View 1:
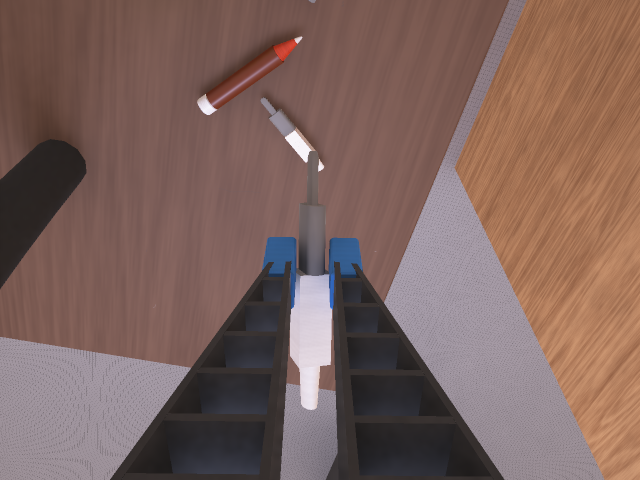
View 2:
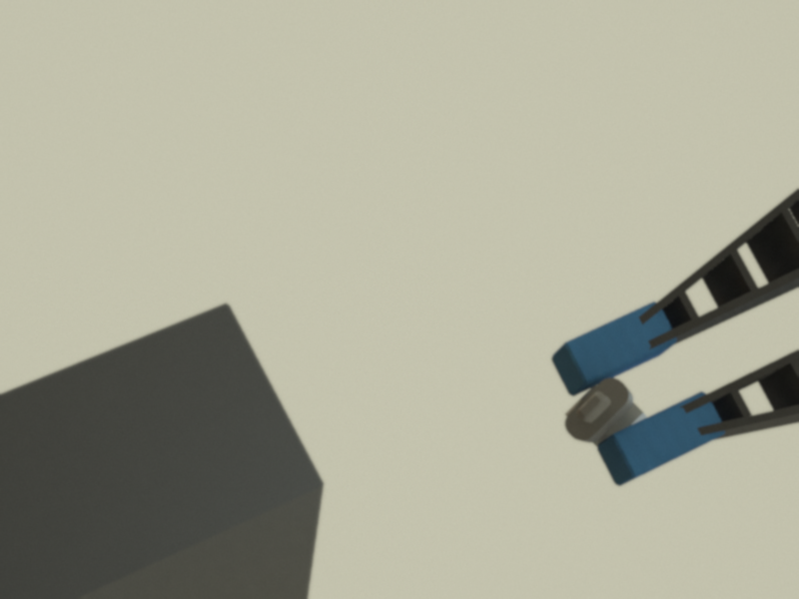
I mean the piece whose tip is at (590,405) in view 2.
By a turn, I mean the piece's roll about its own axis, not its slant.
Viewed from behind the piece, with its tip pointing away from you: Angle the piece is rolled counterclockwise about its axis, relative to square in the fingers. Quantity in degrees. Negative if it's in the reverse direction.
-18
